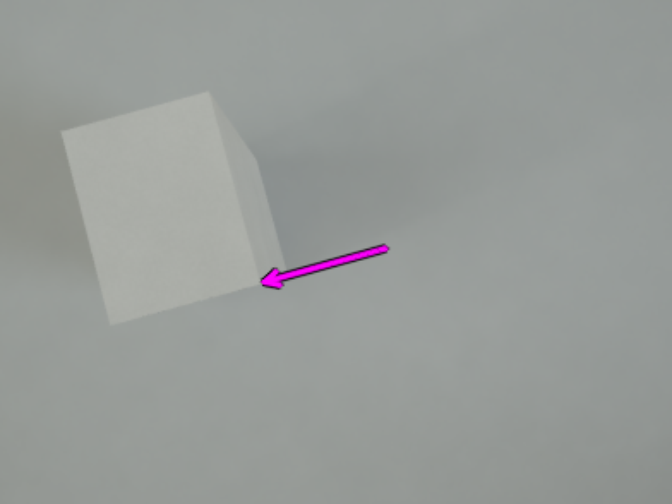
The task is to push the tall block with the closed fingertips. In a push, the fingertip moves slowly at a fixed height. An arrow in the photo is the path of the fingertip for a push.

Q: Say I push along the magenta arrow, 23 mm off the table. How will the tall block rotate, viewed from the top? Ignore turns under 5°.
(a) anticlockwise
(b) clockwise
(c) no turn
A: b

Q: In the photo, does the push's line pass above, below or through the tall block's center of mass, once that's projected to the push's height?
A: Below it

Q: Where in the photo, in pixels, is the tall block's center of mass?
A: [201, 221]

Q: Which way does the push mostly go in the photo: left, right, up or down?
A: left

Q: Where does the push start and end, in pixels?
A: From [385, 248] to [264, 281]
